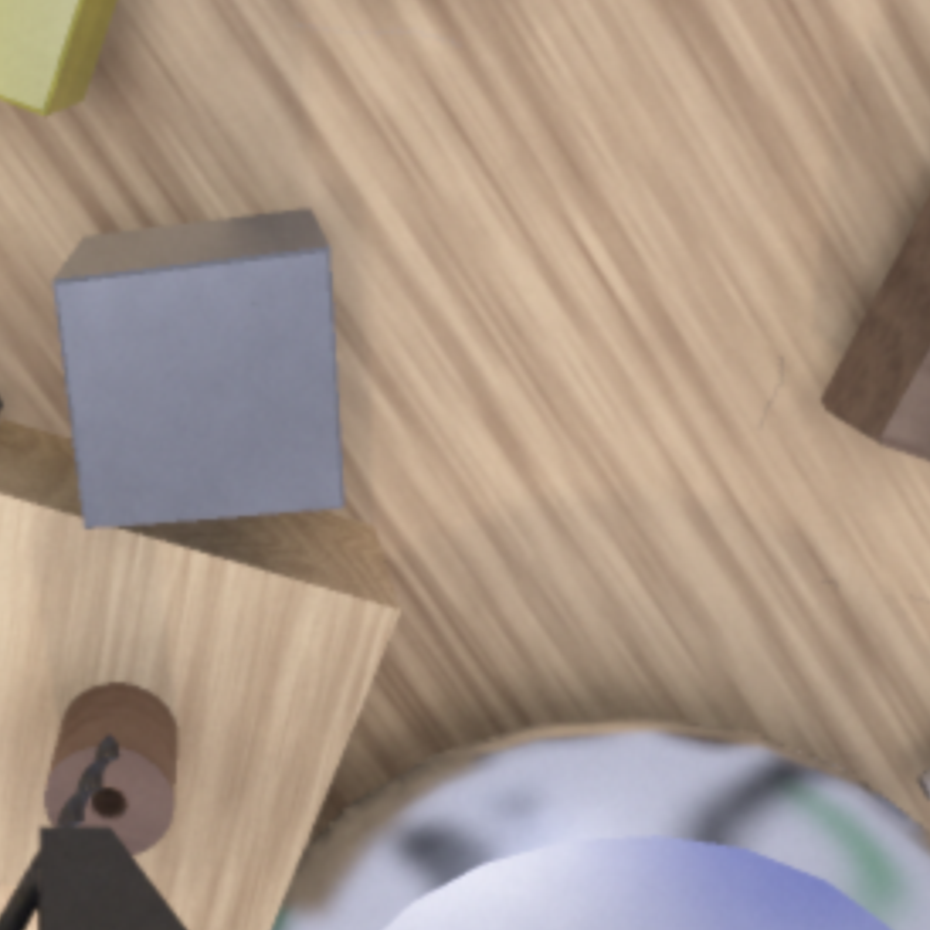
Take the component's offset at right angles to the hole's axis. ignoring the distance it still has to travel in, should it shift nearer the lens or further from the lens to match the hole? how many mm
further from the lens, 9.6 mm
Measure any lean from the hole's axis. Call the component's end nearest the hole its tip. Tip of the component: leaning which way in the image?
Right
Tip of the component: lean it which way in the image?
Left
